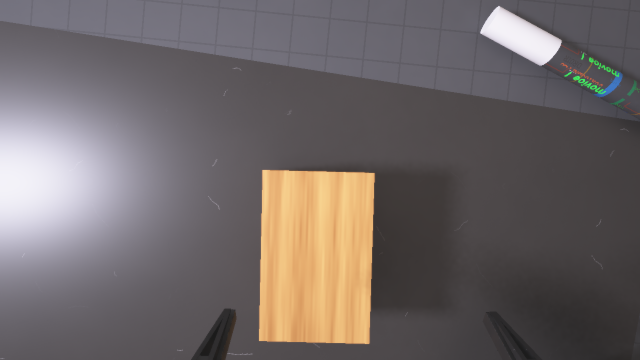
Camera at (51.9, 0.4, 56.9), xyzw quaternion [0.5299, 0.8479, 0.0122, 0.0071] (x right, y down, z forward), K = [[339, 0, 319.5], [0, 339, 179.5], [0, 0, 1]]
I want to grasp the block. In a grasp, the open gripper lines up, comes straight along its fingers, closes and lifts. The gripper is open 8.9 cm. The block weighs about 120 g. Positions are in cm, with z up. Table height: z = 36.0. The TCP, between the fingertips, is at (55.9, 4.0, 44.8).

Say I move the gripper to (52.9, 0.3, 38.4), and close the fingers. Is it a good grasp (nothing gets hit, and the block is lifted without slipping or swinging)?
Yes
